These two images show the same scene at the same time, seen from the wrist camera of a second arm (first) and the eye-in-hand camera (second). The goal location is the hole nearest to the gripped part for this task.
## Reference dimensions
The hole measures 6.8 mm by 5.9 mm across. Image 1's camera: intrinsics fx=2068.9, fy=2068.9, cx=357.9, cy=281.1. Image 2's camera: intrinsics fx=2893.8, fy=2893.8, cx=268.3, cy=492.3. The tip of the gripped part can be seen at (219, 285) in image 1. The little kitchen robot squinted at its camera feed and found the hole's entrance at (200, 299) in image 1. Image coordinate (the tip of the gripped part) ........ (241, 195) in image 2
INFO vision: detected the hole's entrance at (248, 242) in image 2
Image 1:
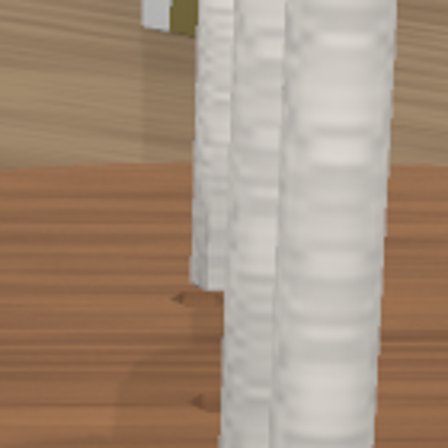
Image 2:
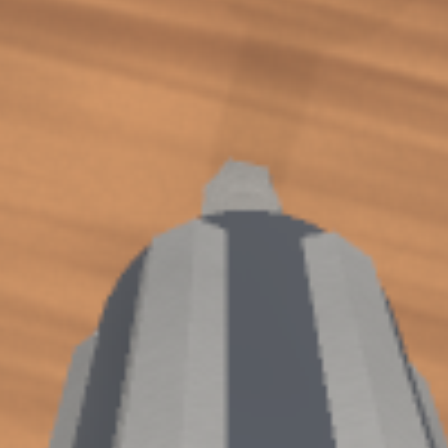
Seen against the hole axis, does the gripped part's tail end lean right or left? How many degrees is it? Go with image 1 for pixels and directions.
0 degrees

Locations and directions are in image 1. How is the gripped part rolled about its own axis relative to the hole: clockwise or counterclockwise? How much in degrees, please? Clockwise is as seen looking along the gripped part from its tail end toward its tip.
2 degrees counterclockwise

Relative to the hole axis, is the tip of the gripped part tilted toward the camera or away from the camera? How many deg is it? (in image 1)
0 degrees

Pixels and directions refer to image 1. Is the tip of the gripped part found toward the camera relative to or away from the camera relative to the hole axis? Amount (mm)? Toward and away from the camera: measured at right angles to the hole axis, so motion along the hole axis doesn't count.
3.8 mm toward

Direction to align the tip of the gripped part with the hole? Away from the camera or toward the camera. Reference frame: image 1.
Away

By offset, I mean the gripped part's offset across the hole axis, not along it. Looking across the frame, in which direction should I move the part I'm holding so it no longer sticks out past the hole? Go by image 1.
To the left.
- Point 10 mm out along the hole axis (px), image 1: (203, 211)
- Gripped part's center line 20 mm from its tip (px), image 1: (225, 103)
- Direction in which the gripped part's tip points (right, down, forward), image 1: [-0.05, 0.96, 0.27]
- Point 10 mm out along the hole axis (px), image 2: (249, 262)
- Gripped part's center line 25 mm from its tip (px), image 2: (243, 244)
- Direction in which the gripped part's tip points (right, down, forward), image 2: [-0.01, -0.24, 0.97]
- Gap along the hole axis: 2.7 mm
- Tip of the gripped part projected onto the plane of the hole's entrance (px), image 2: (240, 190)
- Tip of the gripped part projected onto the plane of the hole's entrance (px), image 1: (218, 309)
